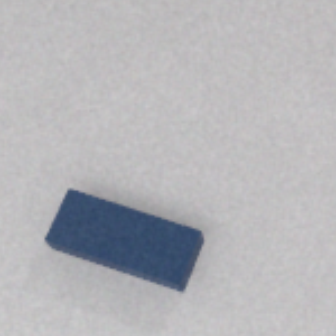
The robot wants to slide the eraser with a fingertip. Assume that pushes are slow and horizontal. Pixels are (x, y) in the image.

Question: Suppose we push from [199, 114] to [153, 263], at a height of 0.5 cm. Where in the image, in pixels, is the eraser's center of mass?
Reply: [125, 240]

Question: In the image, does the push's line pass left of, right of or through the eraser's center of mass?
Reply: Right of it

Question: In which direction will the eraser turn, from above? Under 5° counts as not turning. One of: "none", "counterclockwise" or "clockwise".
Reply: clockwise
